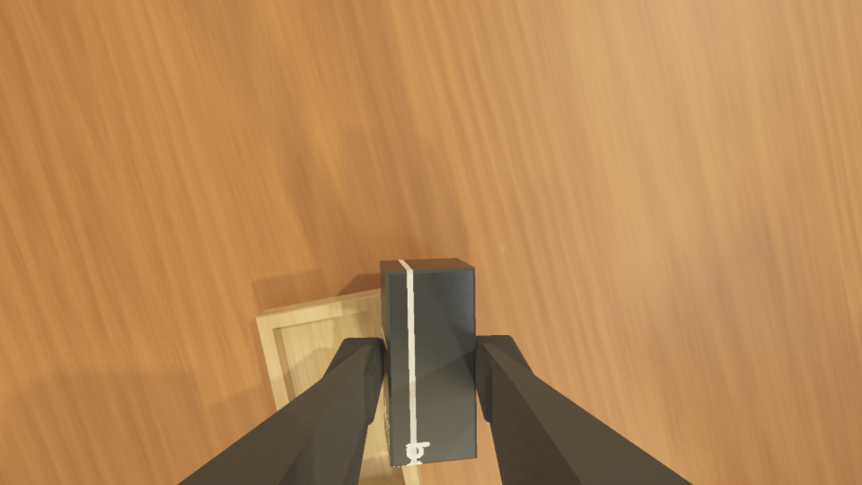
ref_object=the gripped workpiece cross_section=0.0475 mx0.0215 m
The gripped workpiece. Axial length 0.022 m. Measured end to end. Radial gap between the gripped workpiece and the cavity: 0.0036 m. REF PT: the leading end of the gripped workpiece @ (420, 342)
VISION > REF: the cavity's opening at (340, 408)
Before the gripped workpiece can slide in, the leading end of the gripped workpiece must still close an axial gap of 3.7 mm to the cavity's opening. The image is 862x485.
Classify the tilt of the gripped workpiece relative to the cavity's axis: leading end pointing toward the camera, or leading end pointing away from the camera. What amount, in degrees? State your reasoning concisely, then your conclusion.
Leading end at (420, 342)
20 mm back along its center line: (431, 365)
If it were straight, that would be at (419, 368)
The difference has a component of 5.0 px toward the camera
At about 4.0 px/mm, that's 5.0 / 4.0 = 1.2 mm
Its tail end leans asin(1.2 / 20) = 3° that way, so its leading end points away from the camera
Final answer: Away, 3°

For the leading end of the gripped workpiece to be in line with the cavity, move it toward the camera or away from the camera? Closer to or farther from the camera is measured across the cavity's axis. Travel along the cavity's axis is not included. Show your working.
Leading end at (420, 342), cavity at (340, 408)
Gap along the axis ≈ 3.7 mm
Pushed straight in, it lands at (420, 338)
Its miss has a component of 87.0 px toward the camera
Scale that way ≈ 3.31 px/mm
Offset = 87.0 / 3.31 = 26.3 mm
Final answer: Away

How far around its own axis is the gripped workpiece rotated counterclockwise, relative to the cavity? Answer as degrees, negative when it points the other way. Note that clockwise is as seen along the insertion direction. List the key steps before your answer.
Across its leading end, its midline runs from (384, 344) to (454, 340)
Matched to the cavity, that would run from (385, 350) to (454, 334)
So it's rolled about 10° clockwise
Final answer: -10

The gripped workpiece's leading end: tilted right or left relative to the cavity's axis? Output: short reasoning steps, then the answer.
Leading end at (420, 342)
20 mm back along its center line: (431, 365)
If it were straight, that would be at (419, 368)
The difference has a component of 11.5 px right
At about 4.12 px/mm, that's 11.5 / 4.12 = 2.8 mm
Its tail end leans asin(2.8 / 20) = 8° that way, so its leading end points left
Final answer: Left
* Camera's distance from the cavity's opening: 15.5 cm
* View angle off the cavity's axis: 26°
